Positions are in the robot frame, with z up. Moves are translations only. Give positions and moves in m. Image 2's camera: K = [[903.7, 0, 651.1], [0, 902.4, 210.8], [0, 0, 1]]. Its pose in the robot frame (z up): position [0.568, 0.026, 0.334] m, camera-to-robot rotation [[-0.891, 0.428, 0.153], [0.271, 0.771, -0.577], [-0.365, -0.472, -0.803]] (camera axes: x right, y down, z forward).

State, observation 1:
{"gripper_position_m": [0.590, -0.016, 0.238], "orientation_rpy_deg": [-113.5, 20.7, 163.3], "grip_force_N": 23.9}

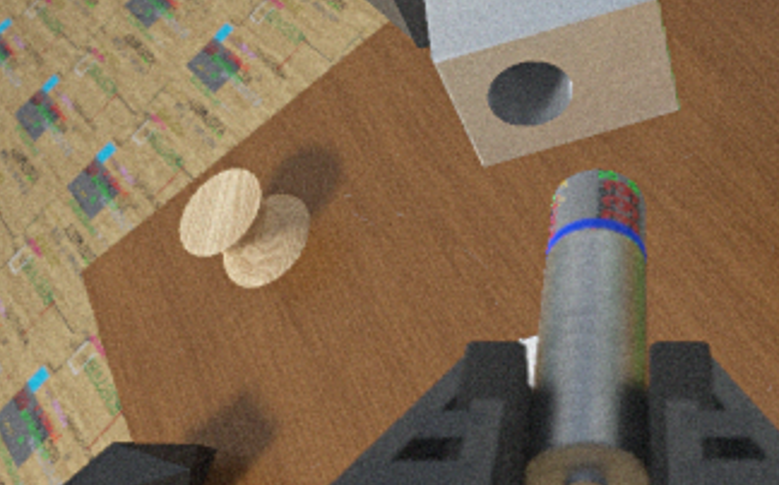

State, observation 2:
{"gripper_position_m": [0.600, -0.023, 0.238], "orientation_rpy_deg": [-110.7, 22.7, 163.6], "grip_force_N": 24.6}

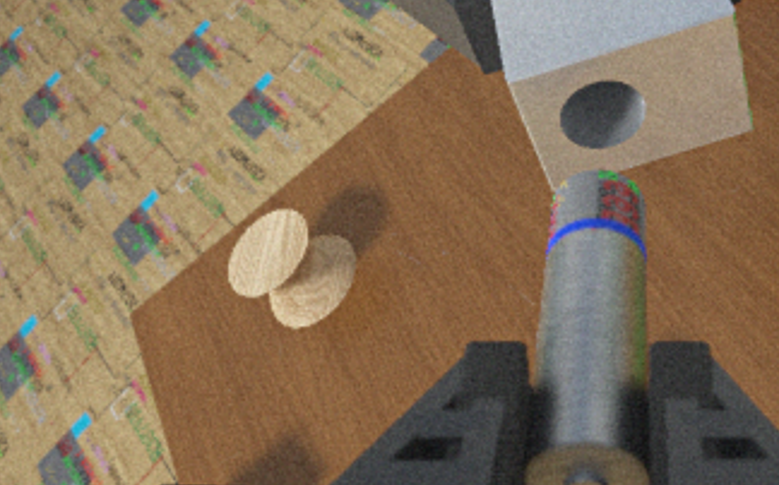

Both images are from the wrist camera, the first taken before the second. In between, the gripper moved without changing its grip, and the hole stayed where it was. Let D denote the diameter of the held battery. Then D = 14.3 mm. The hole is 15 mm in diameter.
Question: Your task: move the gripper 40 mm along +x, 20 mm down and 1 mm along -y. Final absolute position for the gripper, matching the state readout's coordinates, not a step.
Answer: [0.640, -0.024, 0.218]
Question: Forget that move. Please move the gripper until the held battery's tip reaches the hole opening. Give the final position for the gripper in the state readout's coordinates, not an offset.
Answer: [0.596, -0.044, 0.233]
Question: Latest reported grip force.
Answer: 24.6 N
